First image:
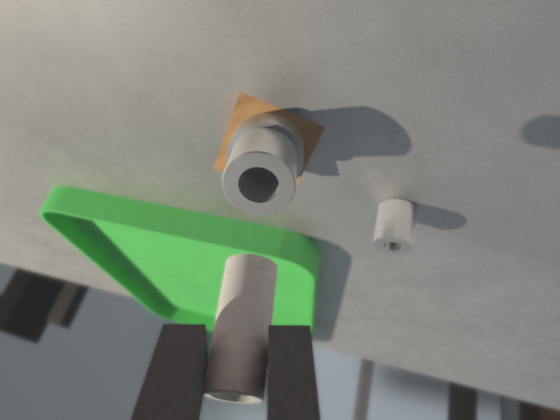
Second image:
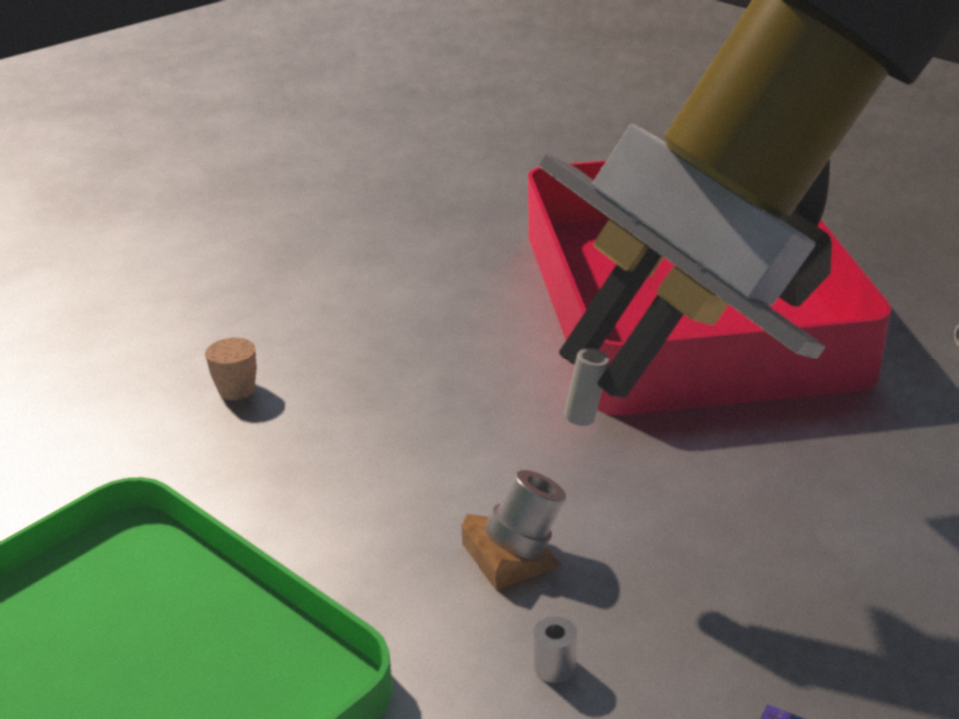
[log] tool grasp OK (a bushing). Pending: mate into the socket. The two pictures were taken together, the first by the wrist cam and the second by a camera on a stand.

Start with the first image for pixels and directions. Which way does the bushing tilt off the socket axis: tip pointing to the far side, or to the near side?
near side

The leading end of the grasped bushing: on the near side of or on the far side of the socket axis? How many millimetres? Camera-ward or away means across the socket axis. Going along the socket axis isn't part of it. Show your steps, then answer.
The first image: tip at (251, 266), socket at (258, 185)
The second image: tip at (579, 416), socket at (541, 485)
Let g be the gap along the axis, d the offset away from the first image's camera, and s the offset to the right in the first image
s ≈ 2.8 mm
In the first image it looks 19.8 mm out along the axis: 0.51 g + 0.86 d - 0.02 s = 19.8
In the second image it looks 31.8 mm out along the axis: 0.93 g - 0.29 d - 0.22 s = 31.8
Solving: g = 35.5 mm, d = 2.0 mm
Answer: far side, 2.0 mm

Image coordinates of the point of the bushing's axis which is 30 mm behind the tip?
(233, 397)

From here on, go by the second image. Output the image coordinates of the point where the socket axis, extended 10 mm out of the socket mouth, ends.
(552, 465)

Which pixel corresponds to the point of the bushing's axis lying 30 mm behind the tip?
(594, 357)

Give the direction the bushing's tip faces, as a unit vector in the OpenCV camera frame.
[-0.14, 0.80, 0.58]

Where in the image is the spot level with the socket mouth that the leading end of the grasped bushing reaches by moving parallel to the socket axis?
(542, 489)

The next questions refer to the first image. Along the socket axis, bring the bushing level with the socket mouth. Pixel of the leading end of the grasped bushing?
(266, 192)

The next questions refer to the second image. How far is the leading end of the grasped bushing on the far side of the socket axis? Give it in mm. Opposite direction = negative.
-3.3
